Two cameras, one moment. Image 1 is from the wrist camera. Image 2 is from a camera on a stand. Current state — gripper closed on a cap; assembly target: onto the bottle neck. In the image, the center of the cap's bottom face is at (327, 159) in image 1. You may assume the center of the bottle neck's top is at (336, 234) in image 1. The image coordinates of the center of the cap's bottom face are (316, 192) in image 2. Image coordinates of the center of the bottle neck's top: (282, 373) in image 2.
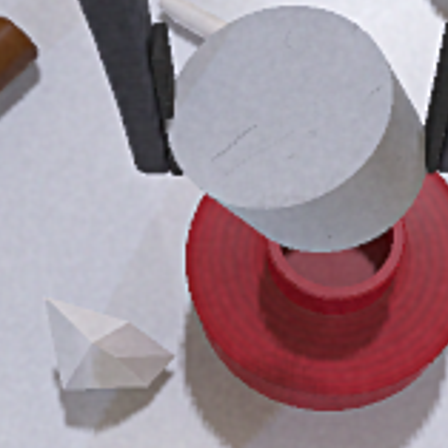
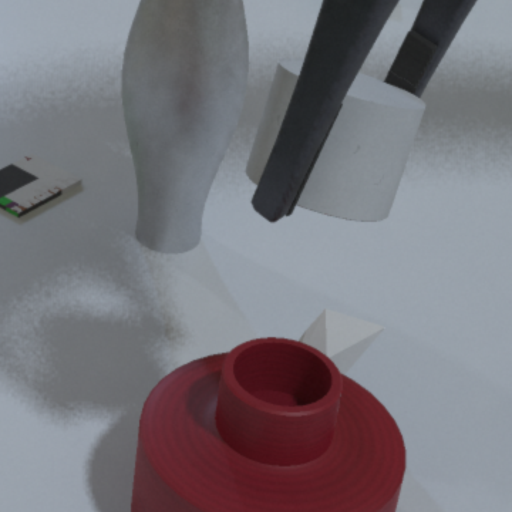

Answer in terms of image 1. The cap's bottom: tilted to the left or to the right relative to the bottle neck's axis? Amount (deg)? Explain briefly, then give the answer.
Bottom at (327, 159)
20 mm back along its center line: (288, 116)
If it were straight, that would be at (332, 113)
The difference has a component of 43.7 px to the left
At about 7.1 px/mm, that's 43.7 / 7.1 = 6.2 mm
Its upper end leans asin(6.2 / 20) = 18° that way, so its bottom points to the right
Final answer: 18° right
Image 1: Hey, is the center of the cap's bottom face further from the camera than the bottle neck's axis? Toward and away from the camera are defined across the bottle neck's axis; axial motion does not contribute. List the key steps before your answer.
Image 1: bottom at (327, 159), bottle neck at (336, 234)
Image 2: bottom at (316, 192), bottle neck at (282, 373)
Let g be the gap along the axis, d the offset away from image 1's camera, and s the offset to the right in image 1
s ≈ -3.4 mm
In image 1 it looks 12.3 mm out along the axis: 0.29 g + 0.96 d + 0.03 s = 12.3
In image 2 it looks 39.9 mm out along the axis: 0.79 g - 0.37 d - 0.5 s = 39.9
Solving: g = 47.7 mm, d = -1.5 mm
Final answer: No
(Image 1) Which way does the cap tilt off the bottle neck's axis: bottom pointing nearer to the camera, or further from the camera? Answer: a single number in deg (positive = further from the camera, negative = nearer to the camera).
3
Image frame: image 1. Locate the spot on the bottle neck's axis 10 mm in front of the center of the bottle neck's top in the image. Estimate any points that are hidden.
(338, 220)
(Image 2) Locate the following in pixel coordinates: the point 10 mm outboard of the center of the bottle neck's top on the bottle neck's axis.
(288, 339)
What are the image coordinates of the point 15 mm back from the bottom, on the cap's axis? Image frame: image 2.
(337, 128)
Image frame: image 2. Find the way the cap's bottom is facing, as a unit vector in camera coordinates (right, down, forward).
[-0.26, 0.93, 0.25]
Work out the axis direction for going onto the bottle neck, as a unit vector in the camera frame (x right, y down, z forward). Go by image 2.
[-0.07, 0.87, 0.49]
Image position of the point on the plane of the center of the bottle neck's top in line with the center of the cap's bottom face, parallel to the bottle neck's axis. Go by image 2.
(287, 364)
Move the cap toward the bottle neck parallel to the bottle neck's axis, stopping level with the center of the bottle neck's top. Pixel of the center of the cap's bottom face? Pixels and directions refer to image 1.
(318, 238)
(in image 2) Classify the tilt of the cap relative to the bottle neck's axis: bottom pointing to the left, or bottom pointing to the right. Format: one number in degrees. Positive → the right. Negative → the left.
-8
